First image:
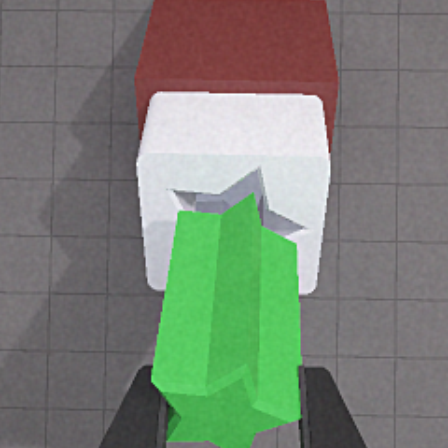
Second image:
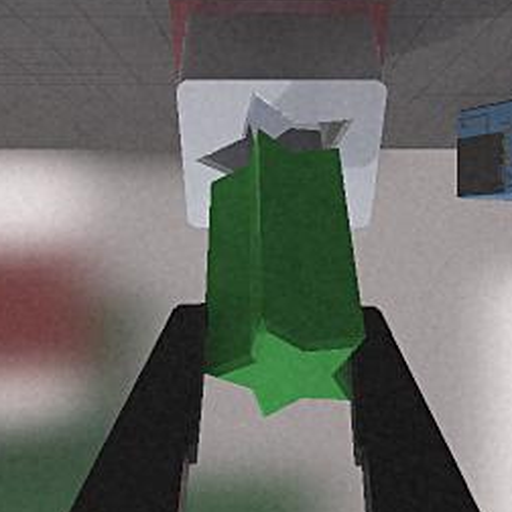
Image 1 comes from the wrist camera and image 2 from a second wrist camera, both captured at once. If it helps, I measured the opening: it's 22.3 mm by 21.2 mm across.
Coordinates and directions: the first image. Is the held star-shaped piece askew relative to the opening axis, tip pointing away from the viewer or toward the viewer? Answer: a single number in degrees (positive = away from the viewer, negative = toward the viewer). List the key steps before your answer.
Tip at [232, 238]
30 mm back along its center line: [222, 384]
If it were straight, that would be at [226, 384]
The difference has a component of 0.2 px toward the viewer
At about 4.96 px/mm, that's 0.2 / 4.96 = 0.0 mm
Its rear end leans asin(0.0 / 30) = 0° that way
Answer: 0
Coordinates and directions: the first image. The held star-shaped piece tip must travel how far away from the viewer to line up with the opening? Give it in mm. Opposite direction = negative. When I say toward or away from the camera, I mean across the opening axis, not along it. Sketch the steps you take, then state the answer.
The first image: tip at [232, 238], opening at [232, 229]
The second image: tip at [280, 177], opening at [280, 160]
Let g be the gap along the axis, d the offset away from the first image's camera, and s the offset to the right in the first image
s ≈ 0.1 mm
In the first image it looks 1.5 mm out along the axis: 0.62 g + 0.79 d = 1.5
In the second image it looks 2.6 mm out along the axis: 0.62 g - 0.78 d - 0.04 s = 2.6
Solving: g = 3.3 mm, d = -0.7 mm
Answer: 0.7
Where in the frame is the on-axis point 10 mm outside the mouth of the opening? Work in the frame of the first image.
[230, 269]
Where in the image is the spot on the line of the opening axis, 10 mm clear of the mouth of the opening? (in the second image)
[281, 204]
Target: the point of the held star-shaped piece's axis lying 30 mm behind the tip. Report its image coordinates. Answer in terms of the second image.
[288, 337]
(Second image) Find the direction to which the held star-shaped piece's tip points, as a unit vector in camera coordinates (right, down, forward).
[-0.02, -0.69, 0.72]
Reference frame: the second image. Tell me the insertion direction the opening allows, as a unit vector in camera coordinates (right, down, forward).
[0.00, -0.69, 0.72]
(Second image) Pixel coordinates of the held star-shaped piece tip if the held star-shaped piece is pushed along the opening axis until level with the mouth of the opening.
[279, 163]
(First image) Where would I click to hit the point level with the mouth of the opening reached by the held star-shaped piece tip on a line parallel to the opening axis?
[232, 225]
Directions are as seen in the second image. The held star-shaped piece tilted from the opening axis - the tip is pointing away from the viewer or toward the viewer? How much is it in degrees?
0 degrees
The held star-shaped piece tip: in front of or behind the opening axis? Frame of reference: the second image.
Behind
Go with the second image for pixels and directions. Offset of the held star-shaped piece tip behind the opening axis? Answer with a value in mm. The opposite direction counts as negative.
0.7
